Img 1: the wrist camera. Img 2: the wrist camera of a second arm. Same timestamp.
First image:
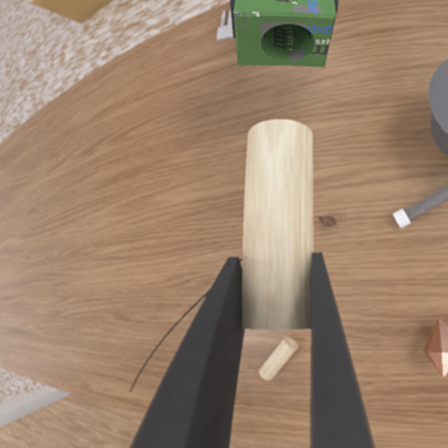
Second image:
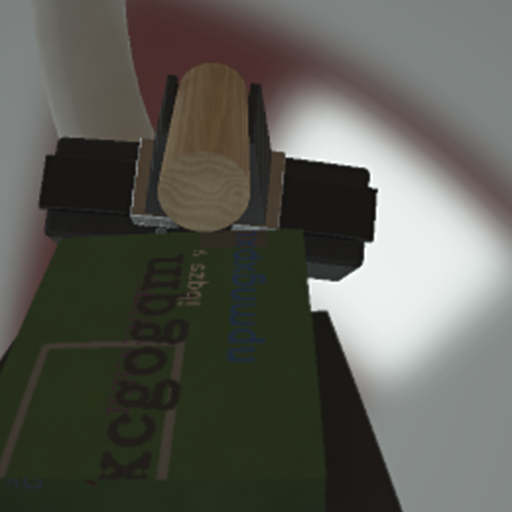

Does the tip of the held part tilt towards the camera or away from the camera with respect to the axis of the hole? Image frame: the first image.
towards

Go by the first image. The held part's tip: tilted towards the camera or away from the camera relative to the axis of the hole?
towards

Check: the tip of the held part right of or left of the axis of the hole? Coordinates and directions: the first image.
left

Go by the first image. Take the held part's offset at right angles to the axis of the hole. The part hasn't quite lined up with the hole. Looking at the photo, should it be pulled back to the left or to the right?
It should be pulled back to the right.

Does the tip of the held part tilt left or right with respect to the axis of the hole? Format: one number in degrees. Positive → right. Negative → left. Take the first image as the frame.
1.4

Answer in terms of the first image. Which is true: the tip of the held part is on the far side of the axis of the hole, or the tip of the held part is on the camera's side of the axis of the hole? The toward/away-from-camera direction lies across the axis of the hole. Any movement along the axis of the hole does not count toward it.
camera's side

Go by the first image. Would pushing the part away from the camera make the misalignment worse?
No
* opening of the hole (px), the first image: (287, 43)
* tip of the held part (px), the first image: (280, 136)
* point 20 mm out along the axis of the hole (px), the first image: (288, 80)
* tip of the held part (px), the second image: (203, 192)
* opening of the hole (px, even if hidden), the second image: (200, 307)
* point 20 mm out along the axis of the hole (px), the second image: (208, 243)
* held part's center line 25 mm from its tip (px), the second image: (208, 142)
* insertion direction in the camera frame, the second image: [-0.03, 0.65, -0.76]
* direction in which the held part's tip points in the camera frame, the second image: [0.00, 0.70, -0.72]
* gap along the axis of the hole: 45.5 mm
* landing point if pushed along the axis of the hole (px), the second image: (184, 319)
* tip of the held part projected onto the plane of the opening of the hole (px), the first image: (281, 39)
